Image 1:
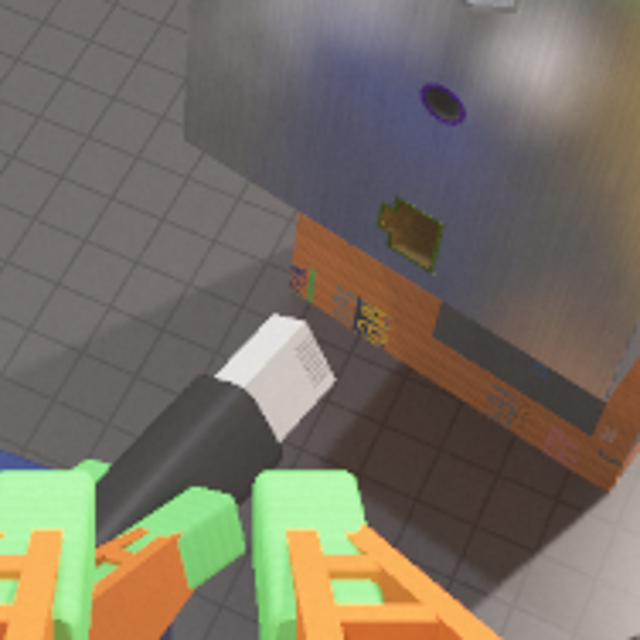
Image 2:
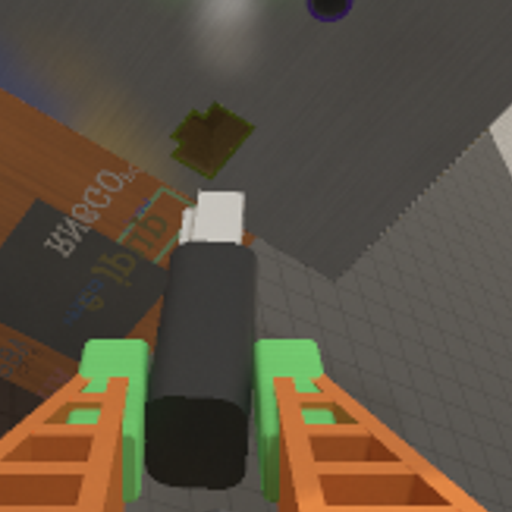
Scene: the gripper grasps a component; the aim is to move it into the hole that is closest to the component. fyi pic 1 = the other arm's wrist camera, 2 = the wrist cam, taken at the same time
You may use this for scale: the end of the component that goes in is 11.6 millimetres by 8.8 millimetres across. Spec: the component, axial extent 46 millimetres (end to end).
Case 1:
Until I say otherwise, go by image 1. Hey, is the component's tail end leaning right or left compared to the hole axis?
left
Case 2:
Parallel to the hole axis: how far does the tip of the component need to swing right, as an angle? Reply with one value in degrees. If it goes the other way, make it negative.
-2
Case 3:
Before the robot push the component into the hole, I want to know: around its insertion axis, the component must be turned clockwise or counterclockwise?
Clockwise
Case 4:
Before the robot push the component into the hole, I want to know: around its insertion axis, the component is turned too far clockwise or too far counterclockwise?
Too far counterclockwise
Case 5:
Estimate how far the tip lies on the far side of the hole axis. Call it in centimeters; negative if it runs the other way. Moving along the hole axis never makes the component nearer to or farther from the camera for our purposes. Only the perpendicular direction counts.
-0.5
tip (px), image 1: (305, 346)
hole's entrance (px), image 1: (414, 235)
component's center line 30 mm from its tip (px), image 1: (174, 488)
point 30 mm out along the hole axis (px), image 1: (303, 367)
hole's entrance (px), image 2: (212, 141)
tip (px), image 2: (221, 222)
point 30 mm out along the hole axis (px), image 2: (205, 246)
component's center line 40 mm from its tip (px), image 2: (199, 407)
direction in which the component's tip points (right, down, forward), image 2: [0.08, -0.55, 0.83]
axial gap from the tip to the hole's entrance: 2.9 cm
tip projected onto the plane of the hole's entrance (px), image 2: (226, 121)
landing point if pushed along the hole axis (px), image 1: (415, 216)
